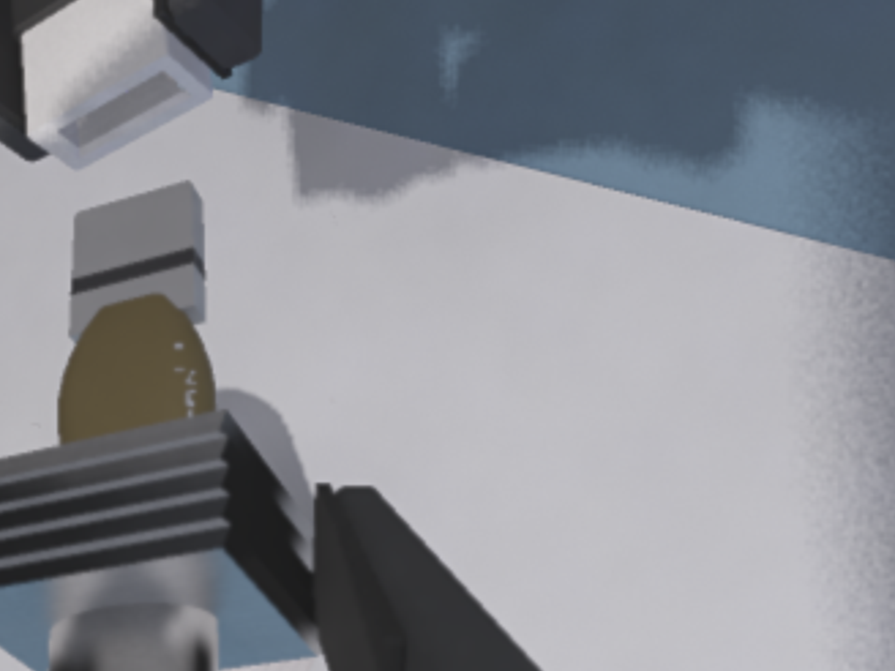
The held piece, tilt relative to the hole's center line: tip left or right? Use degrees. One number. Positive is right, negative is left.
5
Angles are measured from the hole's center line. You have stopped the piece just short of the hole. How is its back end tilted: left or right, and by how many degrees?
Left, 5°
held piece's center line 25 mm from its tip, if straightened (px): [154, 362]
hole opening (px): [119, 116]
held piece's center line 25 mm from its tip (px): [136, 355]
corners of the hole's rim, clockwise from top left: [56, 136], [161, 76], [184, 95], [79, 153]
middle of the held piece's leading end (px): [138, 204]
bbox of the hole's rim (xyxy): [56, 76, 184, 153]
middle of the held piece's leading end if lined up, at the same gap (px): [128, 205]
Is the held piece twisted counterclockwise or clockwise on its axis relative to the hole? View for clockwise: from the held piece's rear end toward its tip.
clockwise
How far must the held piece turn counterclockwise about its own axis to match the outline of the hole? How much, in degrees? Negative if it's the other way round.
13
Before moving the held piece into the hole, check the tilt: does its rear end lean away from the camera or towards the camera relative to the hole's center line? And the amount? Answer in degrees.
5° towards
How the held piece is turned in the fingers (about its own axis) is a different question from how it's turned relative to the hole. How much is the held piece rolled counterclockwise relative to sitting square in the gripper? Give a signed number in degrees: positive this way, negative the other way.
25
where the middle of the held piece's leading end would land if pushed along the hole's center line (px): [129, 115]
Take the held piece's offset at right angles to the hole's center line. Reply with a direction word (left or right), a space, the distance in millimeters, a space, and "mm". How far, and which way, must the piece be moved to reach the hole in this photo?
left 1 mm
